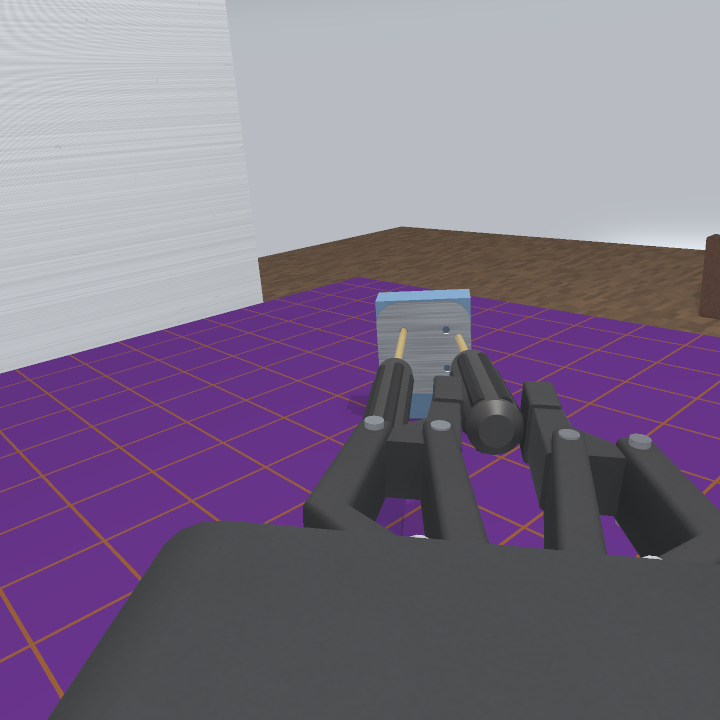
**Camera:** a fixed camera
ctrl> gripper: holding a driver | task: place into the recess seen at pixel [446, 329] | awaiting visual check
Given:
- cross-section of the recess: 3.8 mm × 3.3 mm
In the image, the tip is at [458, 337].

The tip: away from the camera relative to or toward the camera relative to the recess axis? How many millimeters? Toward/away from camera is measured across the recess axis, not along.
5 mm toward
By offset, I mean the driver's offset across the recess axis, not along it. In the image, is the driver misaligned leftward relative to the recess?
No
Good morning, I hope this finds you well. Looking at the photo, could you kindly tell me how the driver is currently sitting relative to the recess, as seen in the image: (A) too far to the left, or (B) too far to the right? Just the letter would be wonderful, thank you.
B
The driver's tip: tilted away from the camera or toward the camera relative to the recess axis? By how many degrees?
7.7° away
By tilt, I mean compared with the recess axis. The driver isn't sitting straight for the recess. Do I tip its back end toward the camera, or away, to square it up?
Away
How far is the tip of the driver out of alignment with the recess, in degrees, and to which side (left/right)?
3.4 degrees, left
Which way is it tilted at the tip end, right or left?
left
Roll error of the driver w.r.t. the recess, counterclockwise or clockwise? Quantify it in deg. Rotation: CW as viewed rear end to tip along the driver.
Can't tell exactly from this view: somewhere between 26.0° clockwise and 10.0° counterclockwise. A closer look or another angle would help.
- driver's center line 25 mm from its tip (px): [463, 348]
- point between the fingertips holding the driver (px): [490, 407]
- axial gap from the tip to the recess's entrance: 27 mm
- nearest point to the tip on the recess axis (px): [445, 347]
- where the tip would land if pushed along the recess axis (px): [457, 320]
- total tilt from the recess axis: 8.4°
